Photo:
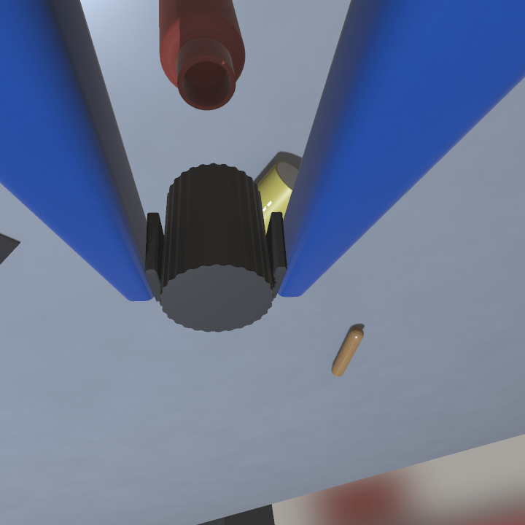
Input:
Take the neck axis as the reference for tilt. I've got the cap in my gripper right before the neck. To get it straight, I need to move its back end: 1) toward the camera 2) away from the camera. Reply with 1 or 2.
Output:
2
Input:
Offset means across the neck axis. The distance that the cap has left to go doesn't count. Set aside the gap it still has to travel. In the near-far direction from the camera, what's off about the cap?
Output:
It's too far from the camera.
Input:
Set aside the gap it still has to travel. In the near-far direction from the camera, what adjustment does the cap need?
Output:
Move it nearer the camera.
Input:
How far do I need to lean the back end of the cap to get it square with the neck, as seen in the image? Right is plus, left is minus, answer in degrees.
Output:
3.4°
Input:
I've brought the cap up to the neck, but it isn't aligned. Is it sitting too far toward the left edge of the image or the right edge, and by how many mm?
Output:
The left edge, 2.0 mm
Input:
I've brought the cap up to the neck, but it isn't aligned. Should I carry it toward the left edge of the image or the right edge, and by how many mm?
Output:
The right edge, 2.0 mm
